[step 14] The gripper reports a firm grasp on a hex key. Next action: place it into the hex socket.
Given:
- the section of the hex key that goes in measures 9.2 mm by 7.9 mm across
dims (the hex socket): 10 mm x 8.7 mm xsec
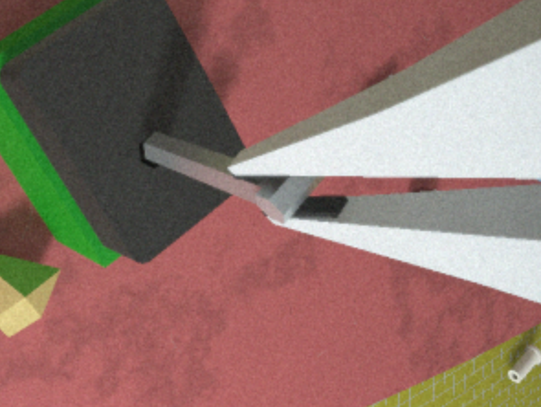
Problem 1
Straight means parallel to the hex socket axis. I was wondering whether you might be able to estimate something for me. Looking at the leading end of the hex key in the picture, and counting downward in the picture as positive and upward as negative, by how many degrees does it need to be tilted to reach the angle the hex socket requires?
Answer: +7°

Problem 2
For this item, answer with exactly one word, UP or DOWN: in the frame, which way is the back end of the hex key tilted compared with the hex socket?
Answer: DOWN

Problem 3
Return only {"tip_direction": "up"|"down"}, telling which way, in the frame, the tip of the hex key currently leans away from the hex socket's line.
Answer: {"tip_direction": "up"}

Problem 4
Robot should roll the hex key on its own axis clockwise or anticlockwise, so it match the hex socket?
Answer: clockwise

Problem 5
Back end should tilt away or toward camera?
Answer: toward

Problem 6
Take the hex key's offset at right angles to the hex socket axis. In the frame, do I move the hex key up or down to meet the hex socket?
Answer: down
